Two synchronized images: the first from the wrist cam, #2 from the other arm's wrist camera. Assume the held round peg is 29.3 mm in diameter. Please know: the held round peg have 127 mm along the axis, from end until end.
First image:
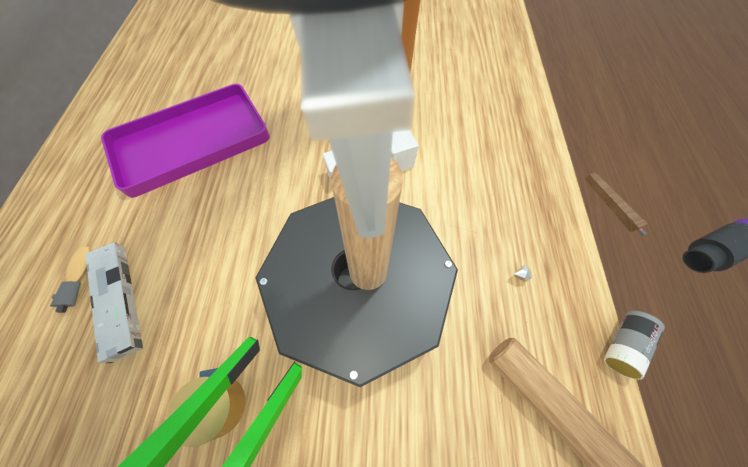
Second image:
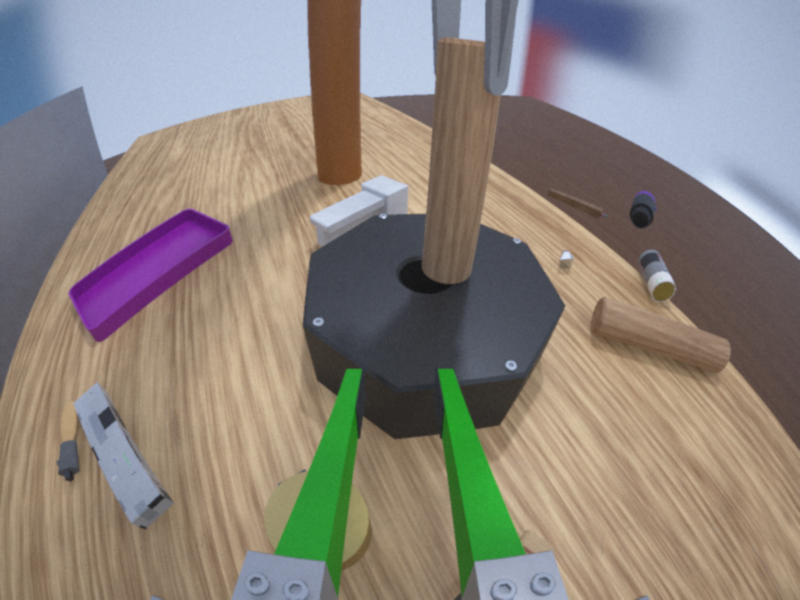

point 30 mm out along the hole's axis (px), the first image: (351, 254)
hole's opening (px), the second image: (426, 273)

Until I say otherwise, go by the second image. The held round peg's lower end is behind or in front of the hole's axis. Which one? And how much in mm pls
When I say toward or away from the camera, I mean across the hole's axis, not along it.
3.8 mm behind

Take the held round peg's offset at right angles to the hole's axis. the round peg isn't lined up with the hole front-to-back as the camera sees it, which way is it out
back, away from the camera
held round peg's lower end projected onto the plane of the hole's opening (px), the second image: (446, 271)
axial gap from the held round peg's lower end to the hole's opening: 1.4 mm
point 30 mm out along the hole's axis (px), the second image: (430, 230)
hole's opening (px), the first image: (353, 268)
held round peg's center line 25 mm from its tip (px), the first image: (368, 261)
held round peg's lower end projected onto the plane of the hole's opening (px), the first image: (368, 272)
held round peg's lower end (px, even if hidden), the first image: (368, 272)
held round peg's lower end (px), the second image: (446, 269)
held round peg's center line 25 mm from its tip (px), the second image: (451, 234)

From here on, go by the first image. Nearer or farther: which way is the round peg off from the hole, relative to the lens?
Nearer

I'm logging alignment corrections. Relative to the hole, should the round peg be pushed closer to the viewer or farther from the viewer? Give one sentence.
It should be pushed farther from the viewer.
